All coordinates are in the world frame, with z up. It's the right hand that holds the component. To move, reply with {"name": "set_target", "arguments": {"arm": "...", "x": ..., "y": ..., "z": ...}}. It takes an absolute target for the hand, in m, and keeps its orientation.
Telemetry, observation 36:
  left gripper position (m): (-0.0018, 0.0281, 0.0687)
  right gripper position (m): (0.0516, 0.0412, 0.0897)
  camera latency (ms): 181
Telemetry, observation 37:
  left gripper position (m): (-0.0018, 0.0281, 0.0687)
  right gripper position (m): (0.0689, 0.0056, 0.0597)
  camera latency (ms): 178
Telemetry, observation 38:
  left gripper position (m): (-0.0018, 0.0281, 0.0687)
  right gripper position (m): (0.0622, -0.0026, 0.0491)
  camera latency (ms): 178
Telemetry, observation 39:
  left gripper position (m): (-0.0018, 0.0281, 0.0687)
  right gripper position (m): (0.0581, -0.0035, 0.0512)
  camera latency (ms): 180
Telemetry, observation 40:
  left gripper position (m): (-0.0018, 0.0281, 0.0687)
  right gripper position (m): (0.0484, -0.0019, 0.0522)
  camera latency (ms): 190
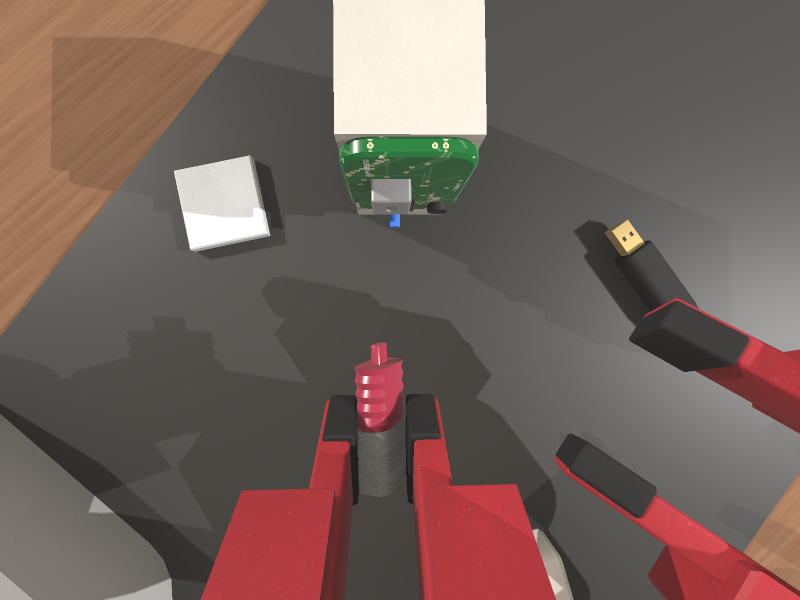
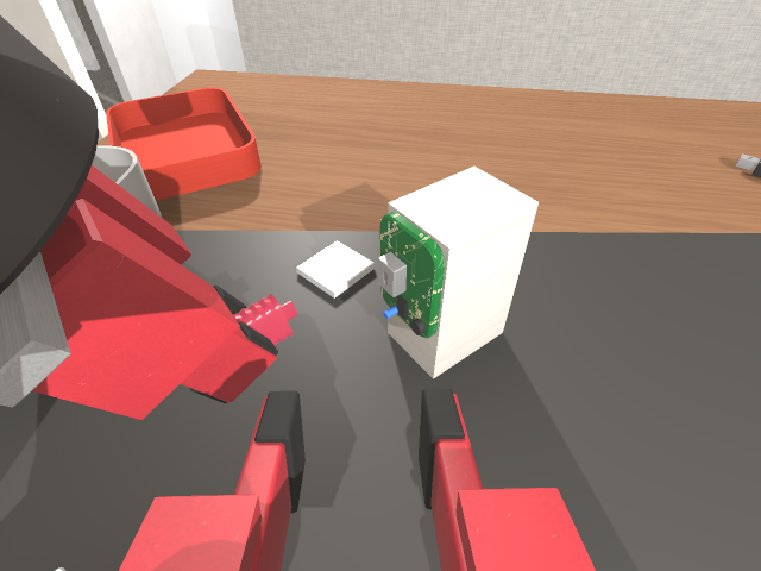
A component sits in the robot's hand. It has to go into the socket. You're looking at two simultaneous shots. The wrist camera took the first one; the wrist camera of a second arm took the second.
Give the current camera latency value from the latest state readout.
190 ms
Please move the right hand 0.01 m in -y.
{"name": "set_target", "arguments": {"arm": "right", "x": 0.0484, "y": -0.0119, "z": 0.0522}}
